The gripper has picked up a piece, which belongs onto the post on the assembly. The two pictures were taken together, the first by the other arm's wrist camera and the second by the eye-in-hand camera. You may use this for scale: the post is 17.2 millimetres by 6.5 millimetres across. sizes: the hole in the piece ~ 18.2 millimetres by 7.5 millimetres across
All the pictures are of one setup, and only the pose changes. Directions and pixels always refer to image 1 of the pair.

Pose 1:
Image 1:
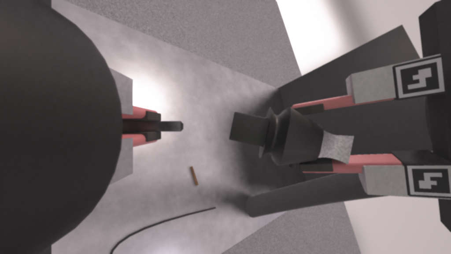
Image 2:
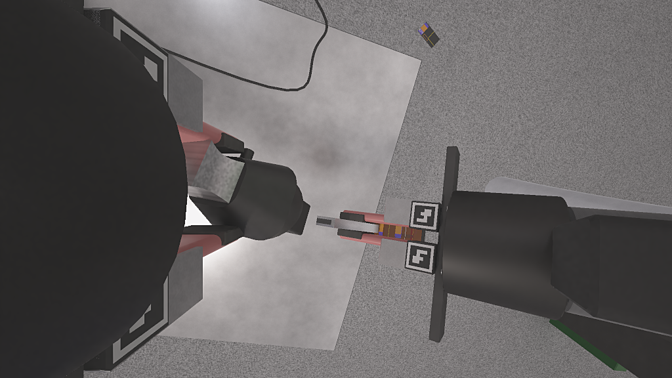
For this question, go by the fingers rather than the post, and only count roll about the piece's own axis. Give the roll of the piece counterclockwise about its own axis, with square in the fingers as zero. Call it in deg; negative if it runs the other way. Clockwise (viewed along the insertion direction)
-7.3
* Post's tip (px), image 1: [184, 126]
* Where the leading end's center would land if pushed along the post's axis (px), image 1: [183, 126]

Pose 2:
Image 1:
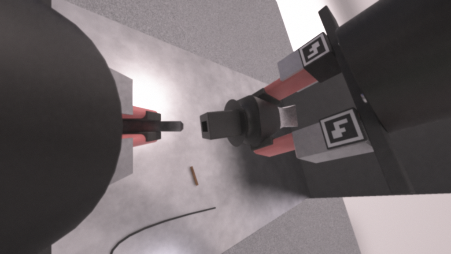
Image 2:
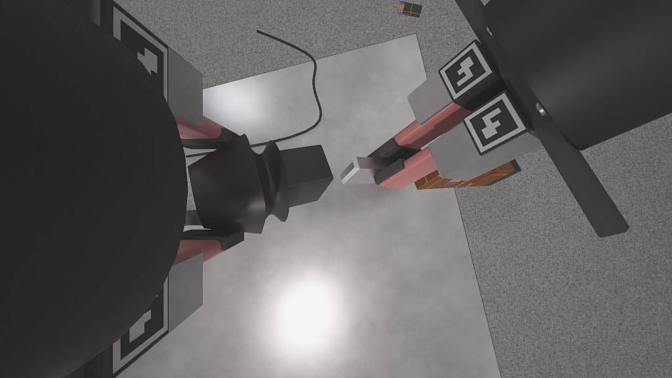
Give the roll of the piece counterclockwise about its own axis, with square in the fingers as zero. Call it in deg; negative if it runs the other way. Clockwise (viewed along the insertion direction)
23.1
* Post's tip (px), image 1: [184, 126]
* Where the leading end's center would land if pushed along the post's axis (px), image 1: [184, 126]

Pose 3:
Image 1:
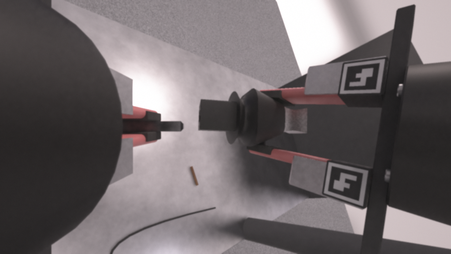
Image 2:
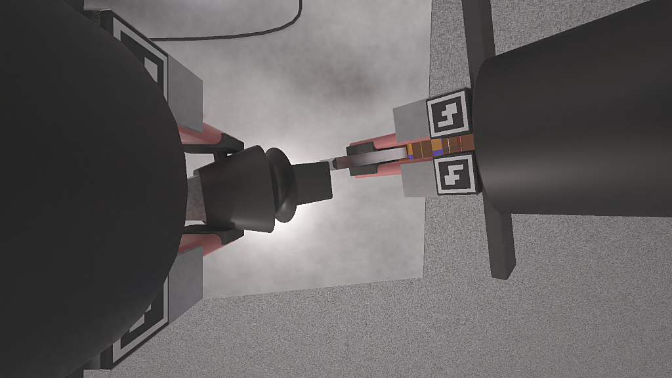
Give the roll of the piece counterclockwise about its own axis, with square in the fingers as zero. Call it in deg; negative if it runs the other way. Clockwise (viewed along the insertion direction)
-2.3
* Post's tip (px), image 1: [184, 126]
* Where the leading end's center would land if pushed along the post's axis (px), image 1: [183, 116]
